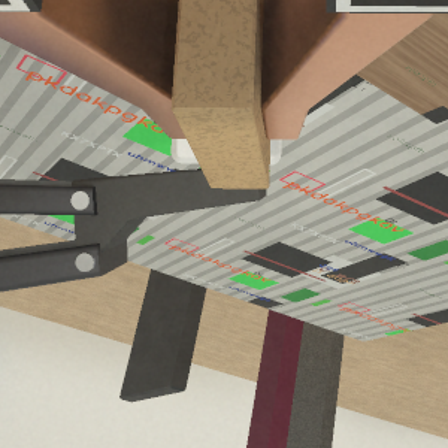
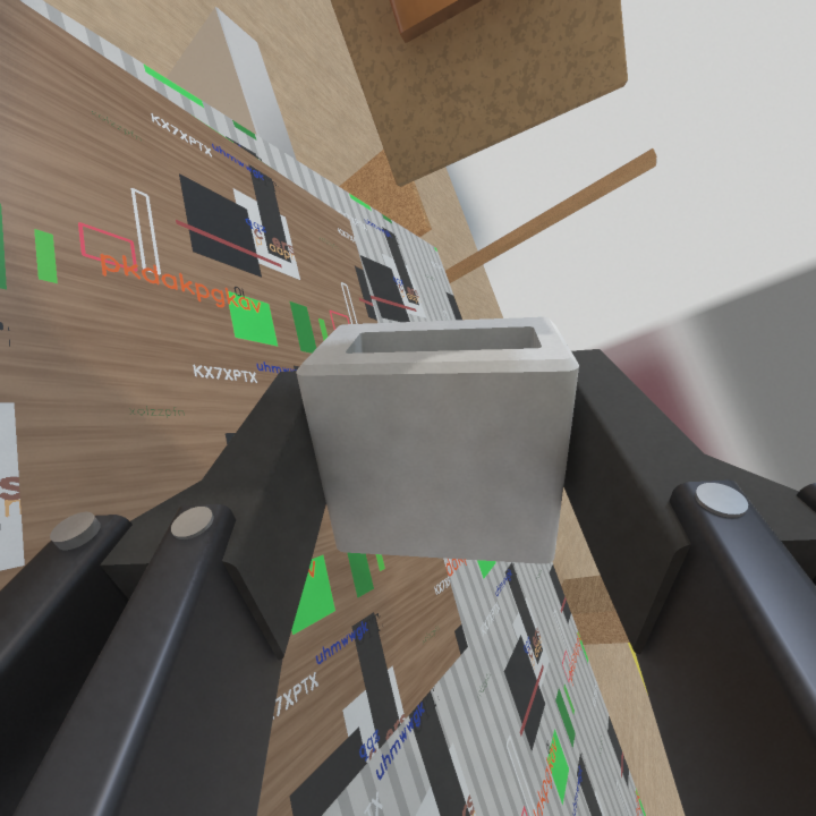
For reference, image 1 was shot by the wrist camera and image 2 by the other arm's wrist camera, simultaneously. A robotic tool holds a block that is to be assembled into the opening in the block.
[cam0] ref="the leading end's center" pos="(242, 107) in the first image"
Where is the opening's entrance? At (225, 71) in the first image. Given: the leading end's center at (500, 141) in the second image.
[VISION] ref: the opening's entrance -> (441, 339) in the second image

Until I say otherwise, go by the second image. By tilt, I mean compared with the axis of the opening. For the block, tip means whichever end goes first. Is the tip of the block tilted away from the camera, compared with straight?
Yes

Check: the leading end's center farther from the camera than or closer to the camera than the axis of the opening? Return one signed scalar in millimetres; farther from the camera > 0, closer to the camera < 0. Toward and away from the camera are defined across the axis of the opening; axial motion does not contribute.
4

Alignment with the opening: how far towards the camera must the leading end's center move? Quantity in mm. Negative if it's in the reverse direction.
4

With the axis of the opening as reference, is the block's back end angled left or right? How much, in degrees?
17° left

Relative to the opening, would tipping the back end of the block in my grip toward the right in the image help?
Yes

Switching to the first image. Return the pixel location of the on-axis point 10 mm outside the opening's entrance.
(224, 66)

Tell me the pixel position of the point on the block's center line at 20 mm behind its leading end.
(233, 68)

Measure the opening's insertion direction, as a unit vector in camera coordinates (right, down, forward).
[-0.04, 0.04, 1.00]

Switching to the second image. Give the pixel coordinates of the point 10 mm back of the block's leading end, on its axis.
(482, 64)

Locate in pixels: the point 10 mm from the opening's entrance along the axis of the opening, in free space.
(439, 284)

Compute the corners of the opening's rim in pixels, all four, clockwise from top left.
(360, 332), (533, 326), (542, 348), (344, 353)

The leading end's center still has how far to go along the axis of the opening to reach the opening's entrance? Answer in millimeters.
30 mm

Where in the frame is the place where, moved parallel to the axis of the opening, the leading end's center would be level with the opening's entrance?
(496, 330)

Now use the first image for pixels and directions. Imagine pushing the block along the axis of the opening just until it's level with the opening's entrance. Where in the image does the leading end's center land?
(244, 114)
